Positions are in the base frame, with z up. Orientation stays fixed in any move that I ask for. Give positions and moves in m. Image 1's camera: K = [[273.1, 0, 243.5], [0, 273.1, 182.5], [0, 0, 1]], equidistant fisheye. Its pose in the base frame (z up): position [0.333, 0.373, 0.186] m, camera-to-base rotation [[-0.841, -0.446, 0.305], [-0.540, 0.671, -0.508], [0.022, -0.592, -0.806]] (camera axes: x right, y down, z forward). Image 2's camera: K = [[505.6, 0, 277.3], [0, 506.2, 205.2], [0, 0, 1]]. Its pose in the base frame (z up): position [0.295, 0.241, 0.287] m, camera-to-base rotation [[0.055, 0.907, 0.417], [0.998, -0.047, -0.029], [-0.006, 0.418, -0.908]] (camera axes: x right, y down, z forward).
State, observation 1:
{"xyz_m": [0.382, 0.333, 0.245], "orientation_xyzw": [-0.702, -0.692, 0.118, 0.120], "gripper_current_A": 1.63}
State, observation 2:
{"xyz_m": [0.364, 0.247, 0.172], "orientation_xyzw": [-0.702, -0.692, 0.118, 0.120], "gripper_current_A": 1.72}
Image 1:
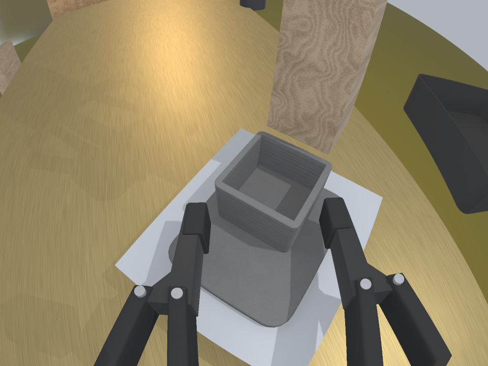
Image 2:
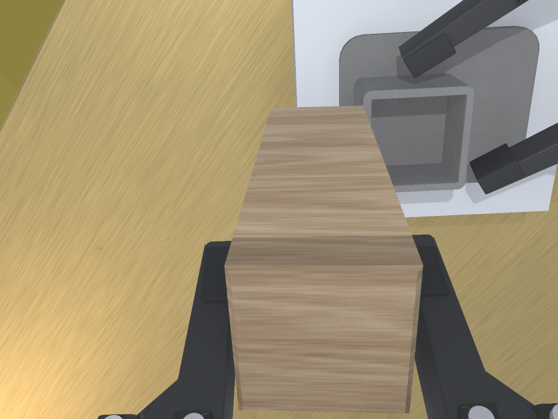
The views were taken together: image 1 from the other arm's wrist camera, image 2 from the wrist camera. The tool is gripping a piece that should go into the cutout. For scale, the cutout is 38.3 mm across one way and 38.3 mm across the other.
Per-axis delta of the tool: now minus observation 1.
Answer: [-0.018, -0.086, -0.073]
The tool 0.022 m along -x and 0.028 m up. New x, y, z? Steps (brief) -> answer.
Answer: Now at [0.364, 0.247, 0.172]
Move by [-0.022, 0.000, 0.028]
x: 0.364 - 0.022 = 0.342
y: 0.247 + 0.000 = 0.247
z: 0.172 + 0.028 = 0.200
Answer: [0.342, 0.247, 0.200]
